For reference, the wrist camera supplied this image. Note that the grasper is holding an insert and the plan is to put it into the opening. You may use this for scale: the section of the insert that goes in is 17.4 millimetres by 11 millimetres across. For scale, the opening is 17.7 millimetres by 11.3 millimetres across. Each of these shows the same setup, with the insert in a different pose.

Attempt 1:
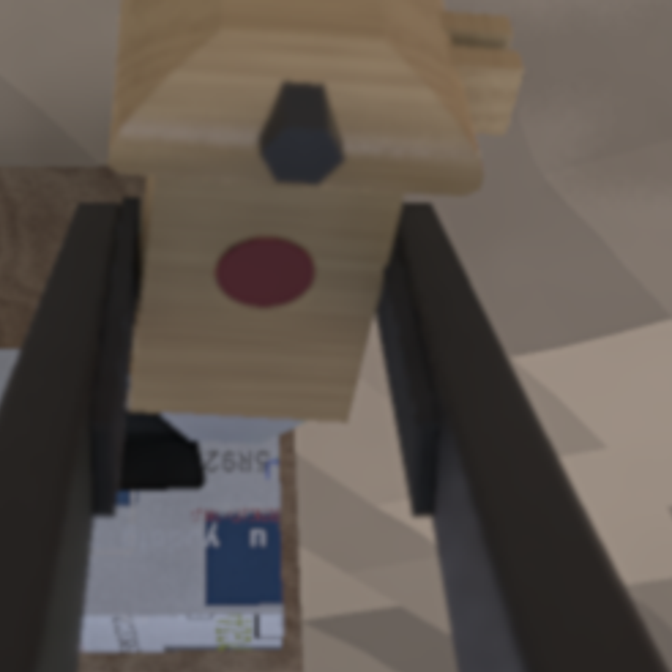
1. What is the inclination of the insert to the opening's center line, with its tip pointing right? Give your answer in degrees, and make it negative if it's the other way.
-9.1
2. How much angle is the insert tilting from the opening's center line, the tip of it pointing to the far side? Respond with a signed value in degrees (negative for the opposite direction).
-14.0
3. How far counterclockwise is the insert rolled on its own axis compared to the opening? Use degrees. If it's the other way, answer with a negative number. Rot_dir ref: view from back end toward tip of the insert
0.0
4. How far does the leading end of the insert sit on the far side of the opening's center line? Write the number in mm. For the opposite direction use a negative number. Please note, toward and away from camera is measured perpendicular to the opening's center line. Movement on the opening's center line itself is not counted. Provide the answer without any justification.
-6.4
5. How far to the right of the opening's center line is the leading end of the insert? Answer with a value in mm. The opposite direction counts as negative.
11.1
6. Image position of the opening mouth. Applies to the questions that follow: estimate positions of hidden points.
(141,448)

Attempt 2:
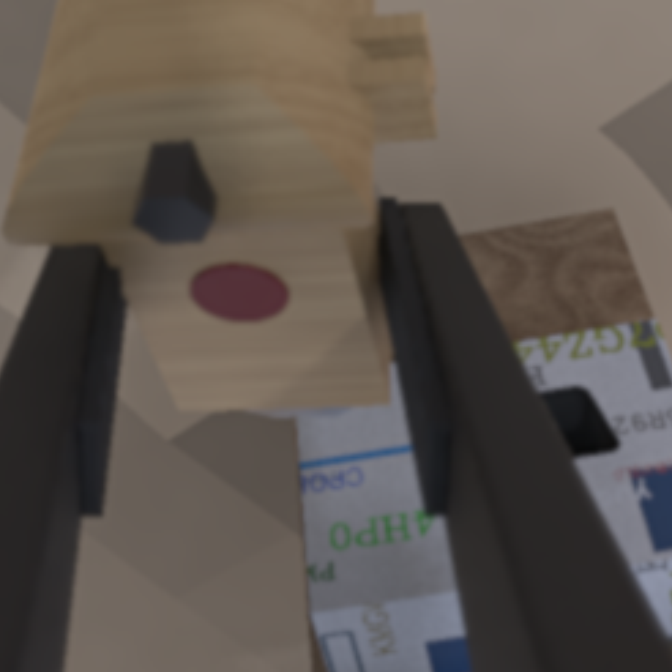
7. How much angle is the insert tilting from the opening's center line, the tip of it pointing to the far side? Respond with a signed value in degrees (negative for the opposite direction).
10.9
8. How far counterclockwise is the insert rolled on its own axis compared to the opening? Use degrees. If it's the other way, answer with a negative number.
-8.6
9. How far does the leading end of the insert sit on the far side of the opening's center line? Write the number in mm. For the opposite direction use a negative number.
-2.0
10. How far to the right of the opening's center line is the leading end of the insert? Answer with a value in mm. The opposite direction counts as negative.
-28.4
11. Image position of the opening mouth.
(543,426)

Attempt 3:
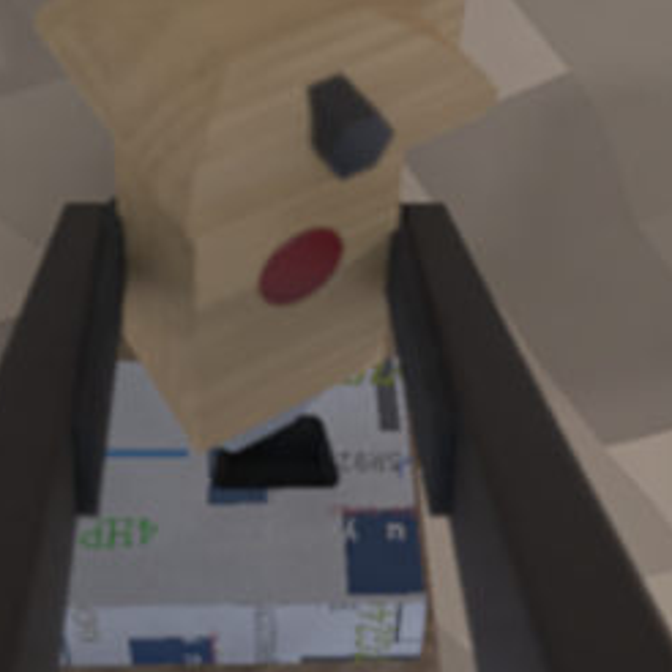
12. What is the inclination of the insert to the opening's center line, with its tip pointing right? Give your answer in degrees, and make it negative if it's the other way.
-1.6
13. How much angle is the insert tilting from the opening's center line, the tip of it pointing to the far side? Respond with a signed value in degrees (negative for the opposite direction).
-4.2
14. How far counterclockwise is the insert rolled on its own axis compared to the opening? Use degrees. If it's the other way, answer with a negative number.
29.8
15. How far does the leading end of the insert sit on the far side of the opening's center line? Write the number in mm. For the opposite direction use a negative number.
-9.2
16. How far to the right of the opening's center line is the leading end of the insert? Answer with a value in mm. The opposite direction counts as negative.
-2.9
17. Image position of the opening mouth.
(274,450)

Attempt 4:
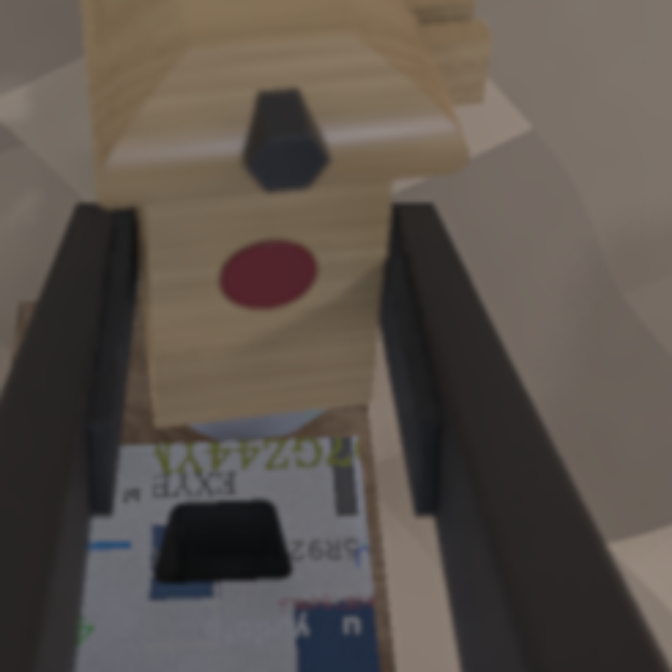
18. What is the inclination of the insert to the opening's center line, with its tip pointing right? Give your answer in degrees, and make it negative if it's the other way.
-3.4
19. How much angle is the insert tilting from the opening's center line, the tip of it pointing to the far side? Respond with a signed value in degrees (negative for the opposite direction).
0.7
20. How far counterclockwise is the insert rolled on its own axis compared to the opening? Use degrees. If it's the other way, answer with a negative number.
7.4
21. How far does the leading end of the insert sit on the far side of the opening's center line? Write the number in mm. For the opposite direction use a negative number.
3.3
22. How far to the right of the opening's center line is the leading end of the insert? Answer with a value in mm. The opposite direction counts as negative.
5.0
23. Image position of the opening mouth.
(222,540)

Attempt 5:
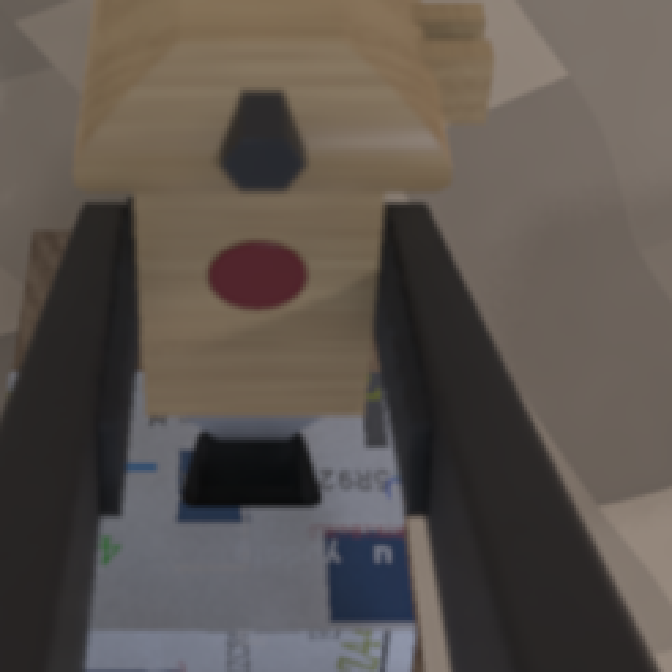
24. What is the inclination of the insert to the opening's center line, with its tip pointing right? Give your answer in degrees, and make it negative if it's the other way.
0.0
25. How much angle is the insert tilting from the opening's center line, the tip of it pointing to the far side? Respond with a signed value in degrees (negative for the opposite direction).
0.0
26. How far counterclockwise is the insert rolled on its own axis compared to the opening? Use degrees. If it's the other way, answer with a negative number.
0.0
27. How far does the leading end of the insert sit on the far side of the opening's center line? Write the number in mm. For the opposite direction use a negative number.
0.0
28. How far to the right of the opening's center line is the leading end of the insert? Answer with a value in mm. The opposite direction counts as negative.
0.0
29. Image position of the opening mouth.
(251,466)

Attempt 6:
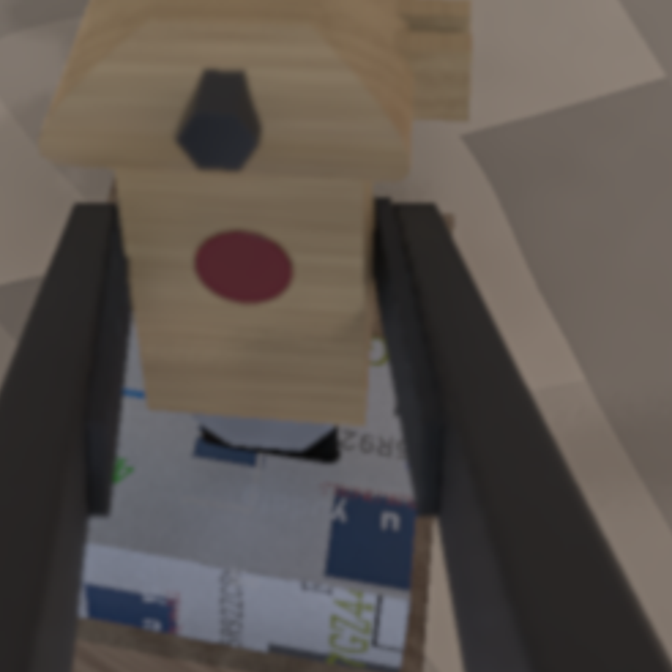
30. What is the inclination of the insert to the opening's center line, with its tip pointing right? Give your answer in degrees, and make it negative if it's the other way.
3.7
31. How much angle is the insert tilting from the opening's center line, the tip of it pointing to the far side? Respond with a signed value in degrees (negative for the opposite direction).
-2.9
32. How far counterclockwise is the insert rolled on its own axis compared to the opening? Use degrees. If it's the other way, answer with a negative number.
2.8
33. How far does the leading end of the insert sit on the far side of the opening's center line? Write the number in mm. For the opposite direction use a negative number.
-5.4
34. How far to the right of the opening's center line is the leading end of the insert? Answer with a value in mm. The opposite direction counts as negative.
-0.7
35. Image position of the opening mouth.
(275,415)

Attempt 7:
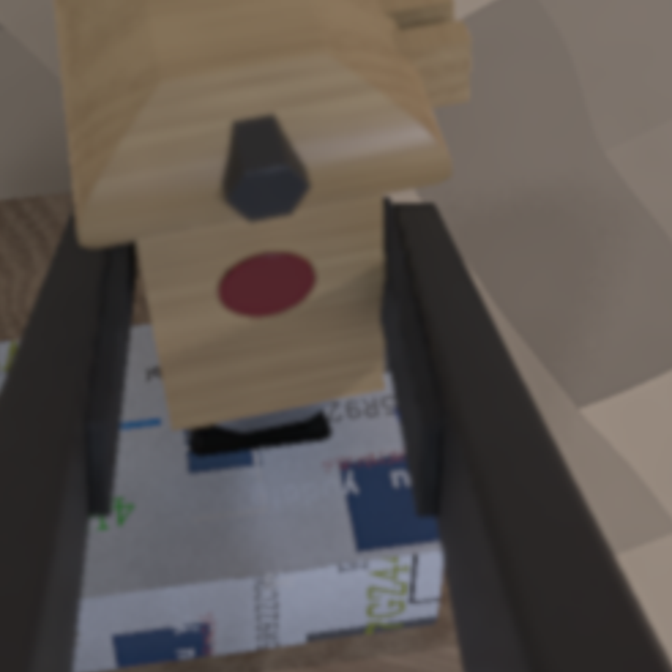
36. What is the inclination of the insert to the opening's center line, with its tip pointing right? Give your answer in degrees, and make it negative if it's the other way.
2.5
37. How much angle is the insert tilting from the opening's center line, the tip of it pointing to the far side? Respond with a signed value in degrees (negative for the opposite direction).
2.3
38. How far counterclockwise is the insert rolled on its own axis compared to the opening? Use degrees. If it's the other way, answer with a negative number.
2.5
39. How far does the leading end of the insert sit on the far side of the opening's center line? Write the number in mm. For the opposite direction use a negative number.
0.1
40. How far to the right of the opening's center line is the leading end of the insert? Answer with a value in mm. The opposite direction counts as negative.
1.8
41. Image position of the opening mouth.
(256,408)

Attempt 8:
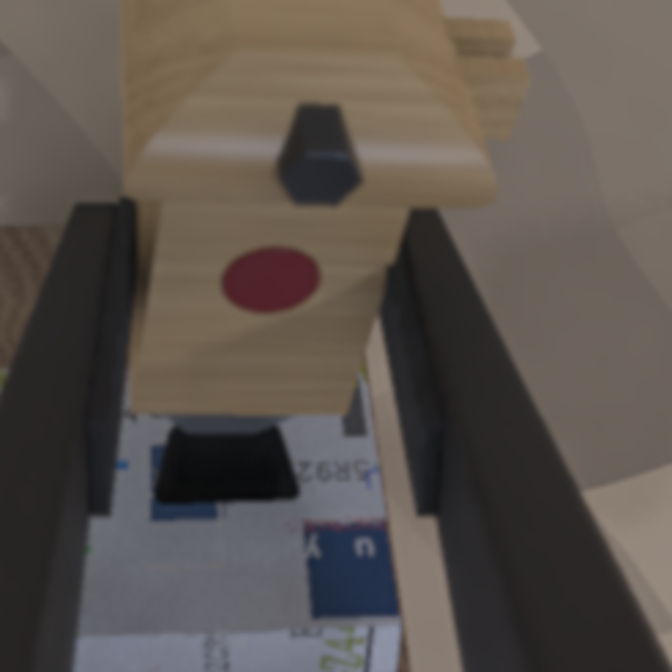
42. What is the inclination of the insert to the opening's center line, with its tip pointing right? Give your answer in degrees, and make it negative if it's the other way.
-7.4
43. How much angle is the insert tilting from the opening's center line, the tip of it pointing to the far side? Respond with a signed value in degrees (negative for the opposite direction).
1.5
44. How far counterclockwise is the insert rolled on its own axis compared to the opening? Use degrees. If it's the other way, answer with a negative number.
2.4
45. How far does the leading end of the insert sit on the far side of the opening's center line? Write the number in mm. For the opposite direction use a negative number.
4.3
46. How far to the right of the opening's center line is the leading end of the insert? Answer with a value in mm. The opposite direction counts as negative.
-0.8
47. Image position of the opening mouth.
(225,461)
